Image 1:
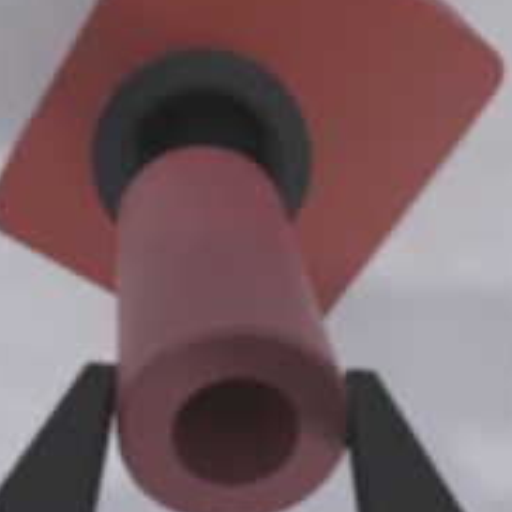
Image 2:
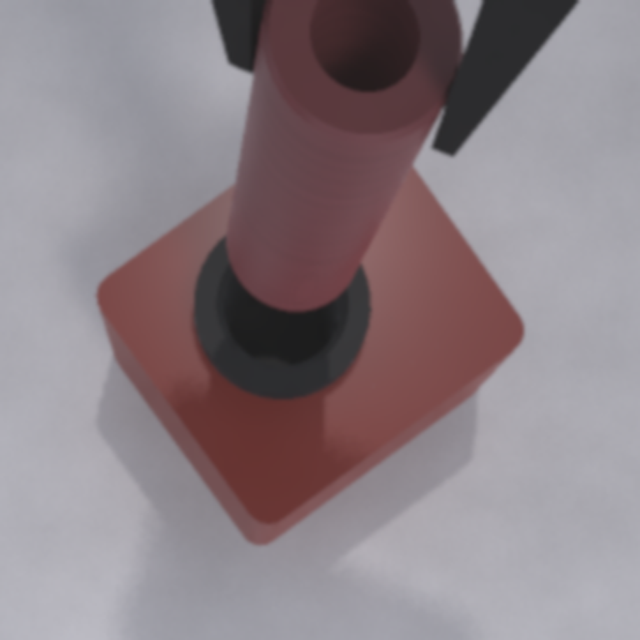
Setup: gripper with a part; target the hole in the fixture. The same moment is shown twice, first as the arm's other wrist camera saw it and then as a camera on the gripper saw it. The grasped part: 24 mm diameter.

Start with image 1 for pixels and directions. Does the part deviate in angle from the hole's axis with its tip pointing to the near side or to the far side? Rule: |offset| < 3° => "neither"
neither

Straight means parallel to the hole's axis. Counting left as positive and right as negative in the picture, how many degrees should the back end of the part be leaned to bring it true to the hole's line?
4°

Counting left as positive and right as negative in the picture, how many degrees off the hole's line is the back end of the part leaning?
-4°
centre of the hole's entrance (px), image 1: (201, 164)
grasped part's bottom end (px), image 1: (200, 226)
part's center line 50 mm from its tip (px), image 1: (232, 415)
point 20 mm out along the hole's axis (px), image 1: (201, 209)
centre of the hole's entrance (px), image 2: (282, 304)
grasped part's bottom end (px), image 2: (294, 241)
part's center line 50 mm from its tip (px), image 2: (358, 53)
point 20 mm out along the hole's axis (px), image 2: (291, 259)
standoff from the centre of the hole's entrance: 26.7 mm
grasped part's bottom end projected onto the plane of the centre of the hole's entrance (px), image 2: (282, 304)
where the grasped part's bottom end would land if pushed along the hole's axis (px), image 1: (201, 164)

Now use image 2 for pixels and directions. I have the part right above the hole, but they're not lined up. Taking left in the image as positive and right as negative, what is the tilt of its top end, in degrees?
-4°

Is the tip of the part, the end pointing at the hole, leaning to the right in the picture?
No

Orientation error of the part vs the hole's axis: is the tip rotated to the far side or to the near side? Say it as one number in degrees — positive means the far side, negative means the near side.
1

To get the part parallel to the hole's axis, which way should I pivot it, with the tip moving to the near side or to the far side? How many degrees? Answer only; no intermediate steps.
near side, 1°
